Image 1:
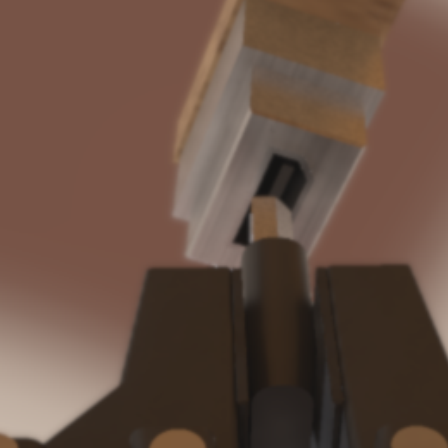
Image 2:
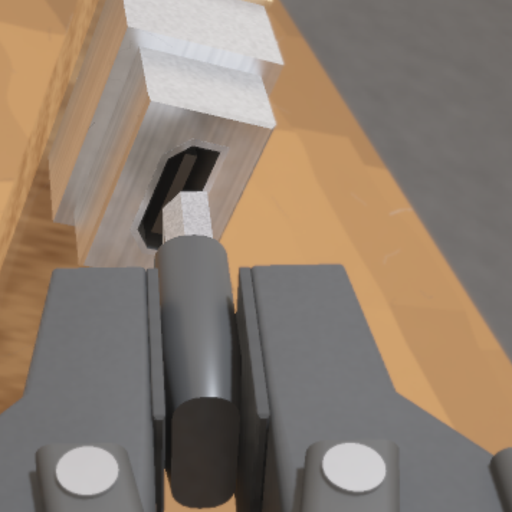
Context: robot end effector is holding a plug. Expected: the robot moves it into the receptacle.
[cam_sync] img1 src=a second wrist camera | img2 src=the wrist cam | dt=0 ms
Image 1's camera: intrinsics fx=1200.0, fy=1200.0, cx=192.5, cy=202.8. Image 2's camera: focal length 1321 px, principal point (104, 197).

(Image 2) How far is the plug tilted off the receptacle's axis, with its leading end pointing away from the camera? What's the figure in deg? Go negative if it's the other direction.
+1
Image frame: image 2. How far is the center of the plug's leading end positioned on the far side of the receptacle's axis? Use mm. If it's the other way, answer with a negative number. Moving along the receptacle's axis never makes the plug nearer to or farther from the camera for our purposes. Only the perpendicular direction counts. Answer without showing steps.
0
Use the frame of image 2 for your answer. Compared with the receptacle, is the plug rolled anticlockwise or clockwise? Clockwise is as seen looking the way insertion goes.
Anticlockwise
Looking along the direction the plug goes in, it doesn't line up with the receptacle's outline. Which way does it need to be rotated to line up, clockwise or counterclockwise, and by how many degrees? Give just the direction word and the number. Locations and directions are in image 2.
clockwise 19
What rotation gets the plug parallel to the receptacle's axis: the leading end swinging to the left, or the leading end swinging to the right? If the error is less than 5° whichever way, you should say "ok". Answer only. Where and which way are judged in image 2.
ok
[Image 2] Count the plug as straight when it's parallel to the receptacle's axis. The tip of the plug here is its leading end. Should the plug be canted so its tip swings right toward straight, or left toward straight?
Left
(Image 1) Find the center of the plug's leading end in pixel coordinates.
(270, 243)
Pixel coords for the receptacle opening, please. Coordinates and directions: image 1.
(272, 205)
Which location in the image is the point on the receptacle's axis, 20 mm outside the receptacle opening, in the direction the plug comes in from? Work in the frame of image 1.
(268, 318)
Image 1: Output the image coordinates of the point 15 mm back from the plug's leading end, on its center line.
(275, 334)
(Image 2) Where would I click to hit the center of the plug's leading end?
(183, 243)
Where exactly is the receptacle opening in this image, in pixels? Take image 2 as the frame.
(174, 199)
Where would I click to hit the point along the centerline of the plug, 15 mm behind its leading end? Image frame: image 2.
(193, 342)
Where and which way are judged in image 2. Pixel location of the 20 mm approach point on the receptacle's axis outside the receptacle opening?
(198, 324)
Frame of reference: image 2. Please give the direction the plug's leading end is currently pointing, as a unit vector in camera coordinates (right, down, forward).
[-0.02, -0.61, 0.79]
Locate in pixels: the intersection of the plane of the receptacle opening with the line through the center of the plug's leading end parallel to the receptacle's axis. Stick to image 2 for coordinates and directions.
(175, 199)
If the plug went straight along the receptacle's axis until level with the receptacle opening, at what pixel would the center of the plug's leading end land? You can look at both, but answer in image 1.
(271, 204)
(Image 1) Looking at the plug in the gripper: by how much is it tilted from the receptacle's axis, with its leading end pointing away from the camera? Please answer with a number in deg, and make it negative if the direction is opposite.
0
